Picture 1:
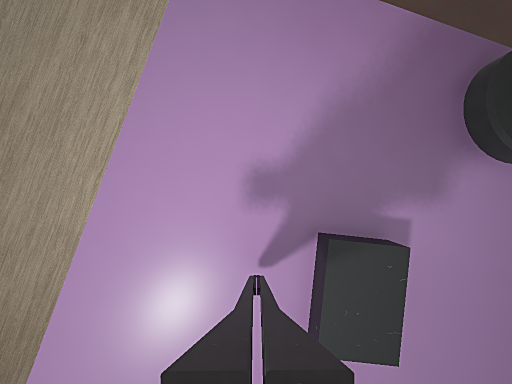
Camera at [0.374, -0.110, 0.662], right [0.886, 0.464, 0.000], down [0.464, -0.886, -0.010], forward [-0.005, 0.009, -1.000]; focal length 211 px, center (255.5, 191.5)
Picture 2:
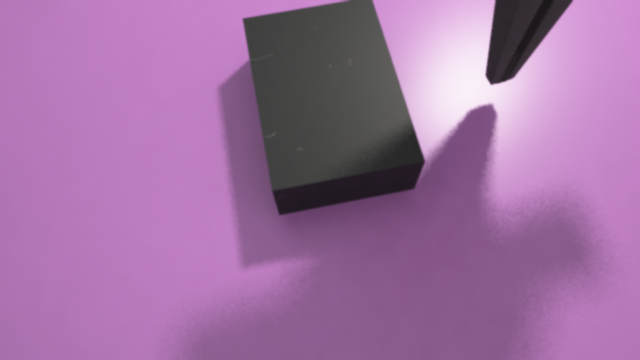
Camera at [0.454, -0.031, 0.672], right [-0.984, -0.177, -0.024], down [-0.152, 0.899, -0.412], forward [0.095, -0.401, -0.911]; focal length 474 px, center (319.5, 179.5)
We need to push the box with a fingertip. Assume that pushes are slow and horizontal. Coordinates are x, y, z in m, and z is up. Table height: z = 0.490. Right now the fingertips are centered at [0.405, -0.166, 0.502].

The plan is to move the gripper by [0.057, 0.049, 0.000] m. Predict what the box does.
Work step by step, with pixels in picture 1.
The push goes from [256, 278] to [352, 256].
In picture 1, it goes mostly right.
The center of mass is at [355, 293].
The push's line passes above the center of mass.
Pushing right, above the center of mass, turns it clockwise.
Answer: It slides, and turns clockwise by about 35° (seen from above).

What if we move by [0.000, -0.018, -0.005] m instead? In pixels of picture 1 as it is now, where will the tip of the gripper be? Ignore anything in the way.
[245, 296]

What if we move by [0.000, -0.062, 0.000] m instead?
[218, 351]
